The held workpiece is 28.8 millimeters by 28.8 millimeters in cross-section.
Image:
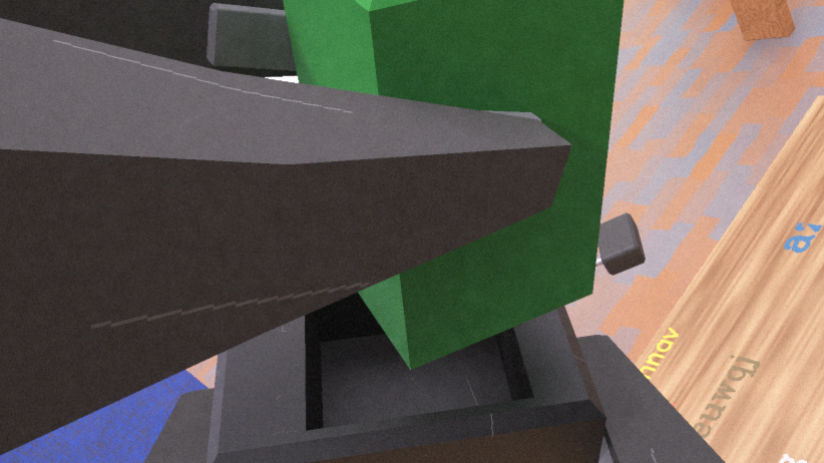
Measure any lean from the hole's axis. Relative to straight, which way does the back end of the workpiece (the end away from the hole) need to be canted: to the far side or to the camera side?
Camera side
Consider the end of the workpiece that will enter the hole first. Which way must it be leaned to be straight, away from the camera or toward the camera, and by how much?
Away from the camera, 3°
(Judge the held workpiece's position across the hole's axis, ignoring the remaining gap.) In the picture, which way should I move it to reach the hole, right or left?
left
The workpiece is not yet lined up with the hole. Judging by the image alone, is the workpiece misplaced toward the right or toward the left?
Toward the right
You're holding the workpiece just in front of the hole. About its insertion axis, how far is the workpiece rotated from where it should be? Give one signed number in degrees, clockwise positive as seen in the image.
-20°
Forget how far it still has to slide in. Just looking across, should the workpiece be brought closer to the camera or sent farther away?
closer
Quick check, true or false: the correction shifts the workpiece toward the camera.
True
